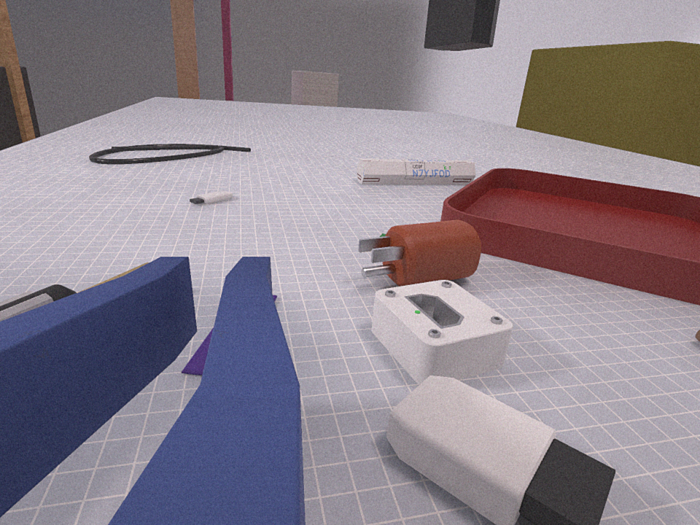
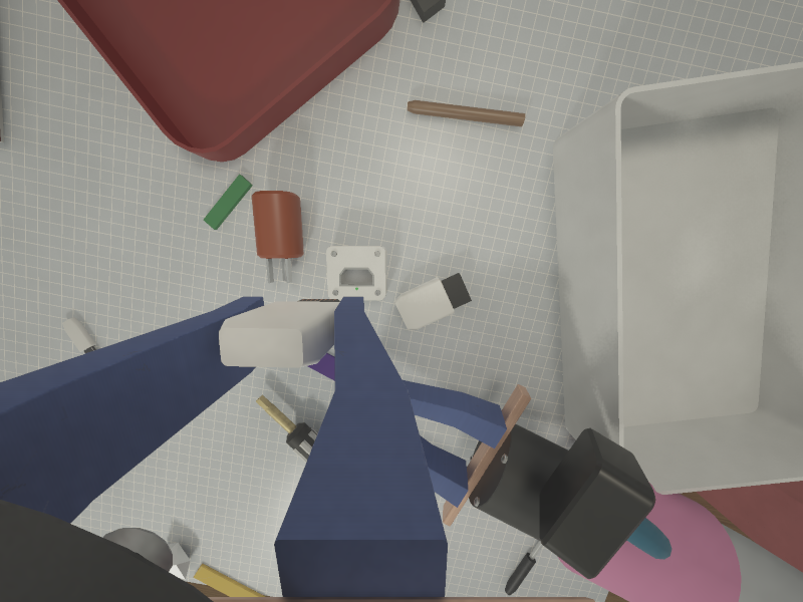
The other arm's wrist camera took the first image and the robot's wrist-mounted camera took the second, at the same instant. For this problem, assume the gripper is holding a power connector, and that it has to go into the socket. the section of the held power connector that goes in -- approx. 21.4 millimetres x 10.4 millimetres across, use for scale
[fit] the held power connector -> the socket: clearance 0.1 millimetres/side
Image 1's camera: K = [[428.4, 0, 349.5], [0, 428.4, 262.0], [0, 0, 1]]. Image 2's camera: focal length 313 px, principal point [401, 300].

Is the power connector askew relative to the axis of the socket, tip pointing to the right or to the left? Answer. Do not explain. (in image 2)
Right
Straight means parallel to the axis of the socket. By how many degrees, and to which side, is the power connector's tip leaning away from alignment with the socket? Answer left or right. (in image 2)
3 degrees, right
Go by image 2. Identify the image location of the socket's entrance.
[356, 276]
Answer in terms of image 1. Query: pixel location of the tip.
[460, 47]
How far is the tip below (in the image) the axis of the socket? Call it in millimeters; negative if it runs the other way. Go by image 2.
5.7
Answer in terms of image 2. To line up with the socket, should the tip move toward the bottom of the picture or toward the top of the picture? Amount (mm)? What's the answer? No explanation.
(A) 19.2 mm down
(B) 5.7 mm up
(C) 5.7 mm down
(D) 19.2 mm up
B
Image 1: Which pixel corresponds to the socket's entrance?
[436, 308]
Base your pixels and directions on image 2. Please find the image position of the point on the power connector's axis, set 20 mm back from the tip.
[303, 321]
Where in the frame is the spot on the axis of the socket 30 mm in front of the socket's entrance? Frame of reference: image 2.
[348, 282]
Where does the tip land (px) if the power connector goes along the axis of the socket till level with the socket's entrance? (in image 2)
[354, 285]
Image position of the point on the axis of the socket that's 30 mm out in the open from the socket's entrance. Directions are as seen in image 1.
[449, 231]
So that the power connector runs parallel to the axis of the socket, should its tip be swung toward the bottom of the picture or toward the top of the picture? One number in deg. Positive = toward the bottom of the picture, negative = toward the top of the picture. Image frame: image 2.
-1
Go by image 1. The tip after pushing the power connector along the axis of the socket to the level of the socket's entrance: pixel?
[420, 308]
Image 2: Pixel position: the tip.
[321, 311]
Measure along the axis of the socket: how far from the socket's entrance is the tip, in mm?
85.4 mm
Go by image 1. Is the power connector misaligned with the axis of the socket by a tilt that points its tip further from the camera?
No
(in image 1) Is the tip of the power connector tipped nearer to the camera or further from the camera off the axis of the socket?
Nearer
